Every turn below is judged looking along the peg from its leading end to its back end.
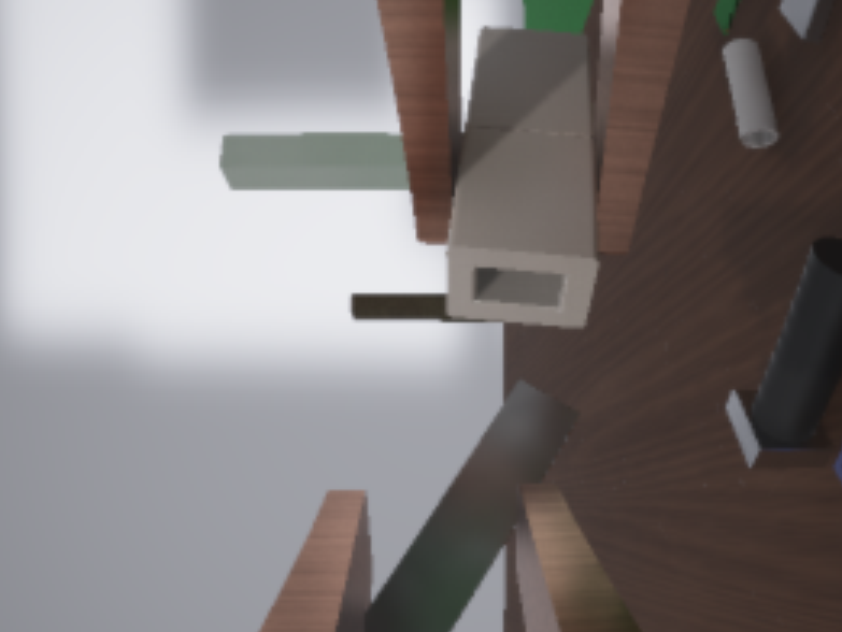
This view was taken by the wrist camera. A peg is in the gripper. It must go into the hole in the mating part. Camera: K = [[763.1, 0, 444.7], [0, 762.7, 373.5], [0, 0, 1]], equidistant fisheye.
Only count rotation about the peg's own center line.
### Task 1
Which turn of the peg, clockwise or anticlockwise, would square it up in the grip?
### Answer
clockwise

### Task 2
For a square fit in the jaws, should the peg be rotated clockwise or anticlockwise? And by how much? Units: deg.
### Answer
clockwise, 7 deg
